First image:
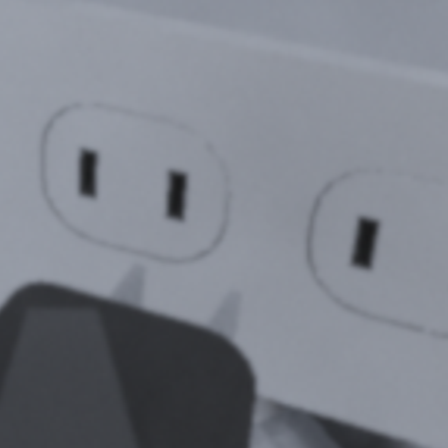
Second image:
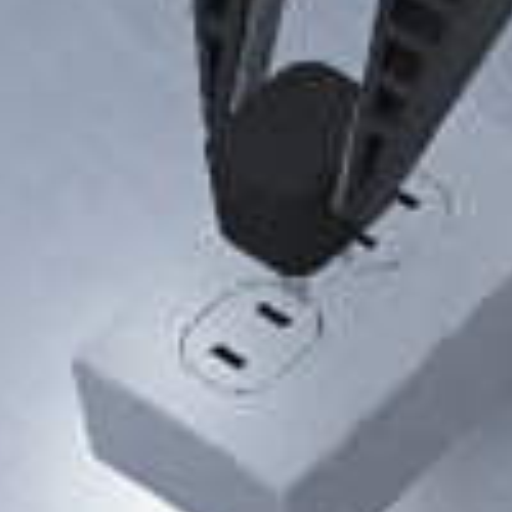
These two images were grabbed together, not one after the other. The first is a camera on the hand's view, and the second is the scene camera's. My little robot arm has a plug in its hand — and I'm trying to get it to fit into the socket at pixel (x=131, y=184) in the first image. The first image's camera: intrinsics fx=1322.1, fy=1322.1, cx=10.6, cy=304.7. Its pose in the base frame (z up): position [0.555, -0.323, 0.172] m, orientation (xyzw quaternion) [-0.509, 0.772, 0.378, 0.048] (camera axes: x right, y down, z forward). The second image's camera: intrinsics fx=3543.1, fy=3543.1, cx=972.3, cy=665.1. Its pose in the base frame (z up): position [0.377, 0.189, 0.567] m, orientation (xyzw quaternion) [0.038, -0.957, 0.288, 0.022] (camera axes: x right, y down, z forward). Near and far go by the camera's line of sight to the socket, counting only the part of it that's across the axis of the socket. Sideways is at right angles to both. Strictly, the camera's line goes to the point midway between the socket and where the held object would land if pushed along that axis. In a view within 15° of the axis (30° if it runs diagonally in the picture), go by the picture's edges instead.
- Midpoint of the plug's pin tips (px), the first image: x=186, y=296
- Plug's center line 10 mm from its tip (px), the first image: x=156, y=340
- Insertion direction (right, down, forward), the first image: [0.46, -0.53, 0.71]
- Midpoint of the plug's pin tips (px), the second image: x=317, y=275
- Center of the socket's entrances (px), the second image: x=251, y=336
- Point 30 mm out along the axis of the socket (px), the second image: x=234, y=233
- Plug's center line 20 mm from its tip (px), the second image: x=308, y=205
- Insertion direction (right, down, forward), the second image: [-0.06, 0.55, 0.83]
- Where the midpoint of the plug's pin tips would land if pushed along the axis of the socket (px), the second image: x=323, y=312
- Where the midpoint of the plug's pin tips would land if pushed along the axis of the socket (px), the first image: x=217, y=251
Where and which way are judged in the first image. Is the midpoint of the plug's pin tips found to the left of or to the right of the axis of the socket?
Right
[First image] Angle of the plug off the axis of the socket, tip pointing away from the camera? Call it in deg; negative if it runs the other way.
0
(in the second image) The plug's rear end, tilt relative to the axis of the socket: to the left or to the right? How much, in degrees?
0°
